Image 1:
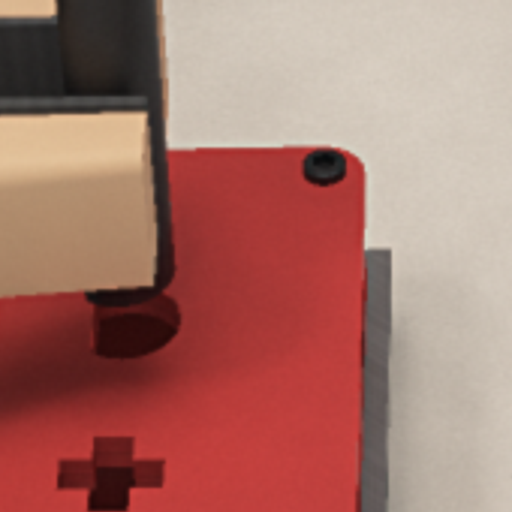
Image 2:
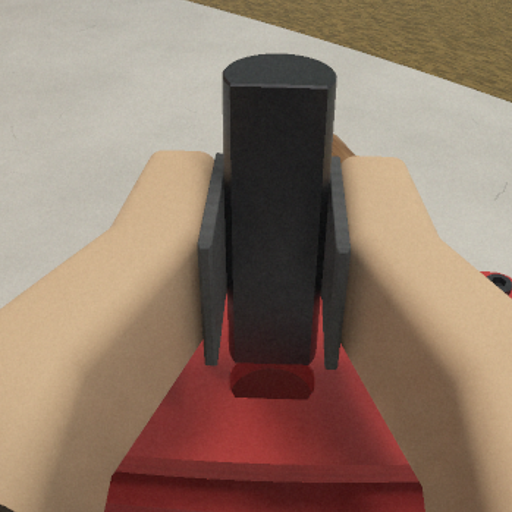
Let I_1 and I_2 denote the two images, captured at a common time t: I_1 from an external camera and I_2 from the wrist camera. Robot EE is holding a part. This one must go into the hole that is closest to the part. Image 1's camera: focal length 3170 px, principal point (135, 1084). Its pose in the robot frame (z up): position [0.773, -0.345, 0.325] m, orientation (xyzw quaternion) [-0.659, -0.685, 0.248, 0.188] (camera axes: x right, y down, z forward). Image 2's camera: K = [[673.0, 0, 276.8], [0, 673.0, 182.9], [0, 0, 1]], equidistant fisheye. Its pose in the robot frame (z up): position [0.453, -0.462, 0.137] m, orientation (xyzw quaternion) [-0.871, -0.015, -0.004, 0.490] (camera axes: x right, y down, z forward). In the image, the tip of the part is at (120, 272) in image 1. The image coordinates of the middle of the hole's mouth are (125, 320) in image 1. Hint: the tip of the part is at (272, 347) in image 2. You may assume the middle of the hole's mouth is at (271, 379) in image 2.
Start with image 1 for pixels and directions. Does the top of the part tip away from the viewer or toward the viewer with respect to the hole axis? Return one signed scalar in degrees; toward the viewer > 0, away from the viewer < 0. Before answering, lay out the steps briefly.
Tip at (120, 272)
30 mm back along its center line: (102, 73)
If it were straight, that would be at (102, 73)
The difference has a component of 0.0 px toward the viewer
At about 5.15 px/mm, that's 0.0 / 5.15 = 0.0 mm
Its top leans asin(0.0 / 30) = 0° that way
So: 0
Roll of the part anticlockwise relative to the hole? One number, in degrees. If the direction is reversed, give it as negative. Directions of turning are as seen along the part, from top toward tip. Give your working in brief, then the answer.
Across its tip, its midline runs from (77, 272) to (163, 271)
Matched to the hole, that would run from (77, 272) to (163, 271)
So it's rolled about 0°
So: 0
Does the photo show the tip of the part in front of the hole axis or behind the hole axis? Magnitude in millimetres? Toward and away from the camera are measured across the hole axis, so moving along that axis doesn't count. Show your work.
Image 1: tip at (120, 272), hole at (125, 320)
Image 2: tip at (272, 347), hole at (271, 379)
Let g be the gap along the axis, d the offset away from image 1's camera, and s the offset to the right in image 1
s ≈ -0.1 mm
In image 1 it looks 6.1 mm out along the axis: 0.76 g + 0.65 d = 6.1
In image 2 it looks 0.0 mm across the axis (right is positive): -0.99 d - 0.11 s = 0.0
Solving: g = 8.0 mm, d = 0.0 mm
So: 0.0 mm
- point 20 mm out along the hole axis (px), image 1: (114, 195)
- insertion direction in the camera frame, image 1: [0.07, 0.59, 0.81]
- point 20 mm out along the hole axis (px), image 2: (274, 290)
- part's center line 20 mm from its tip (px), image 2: (275, 248)
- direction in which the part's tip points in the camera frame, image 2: [-0.02, 0.85, 0.52]
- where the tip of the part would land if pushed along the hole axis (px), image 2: (271, 379)
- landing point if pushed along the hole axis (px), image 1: (124, 320)
